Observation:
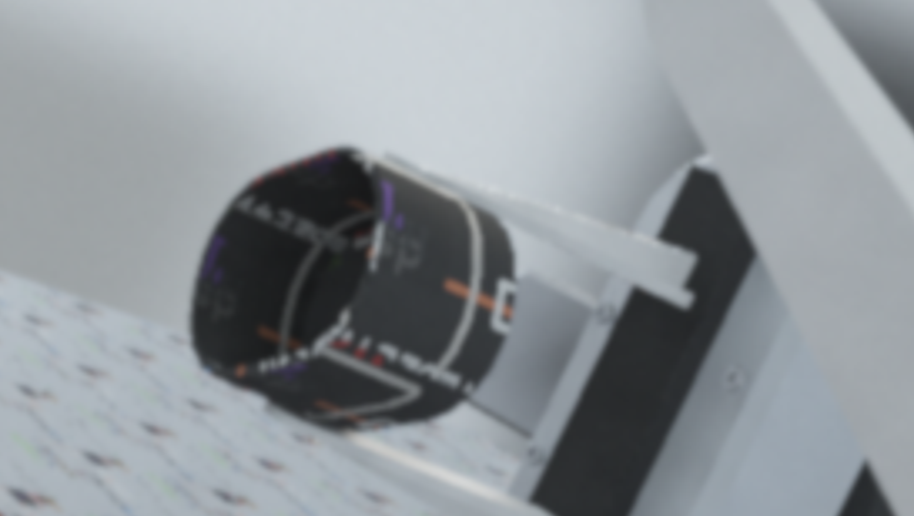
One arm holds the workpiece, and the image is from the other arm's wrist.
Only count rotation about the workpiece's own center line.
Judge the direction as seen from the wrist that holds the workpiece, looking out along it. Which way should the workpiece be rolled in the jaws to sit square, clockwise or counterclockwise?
Counterclockwise

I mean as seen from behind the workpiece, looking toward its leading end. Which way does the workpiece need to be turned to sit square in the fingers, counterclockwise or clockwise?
Counterclockwise

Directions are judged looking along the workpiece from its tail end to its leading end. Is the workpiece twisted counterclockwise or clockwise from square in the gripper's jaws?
Clockwise
